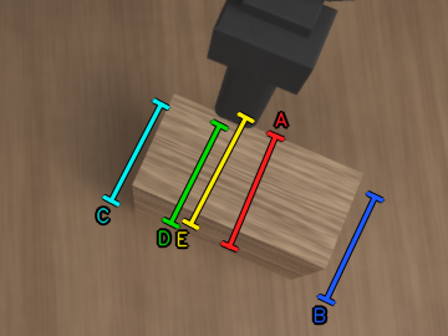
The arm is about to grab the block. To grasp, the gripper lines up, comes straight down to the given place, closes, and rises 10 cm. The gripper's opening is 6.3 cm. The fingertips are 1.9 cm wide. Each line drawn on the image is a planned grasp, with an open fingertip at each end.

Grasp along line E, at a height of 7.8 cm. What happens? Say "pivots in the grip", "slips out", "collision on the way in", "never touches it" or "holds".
slips out
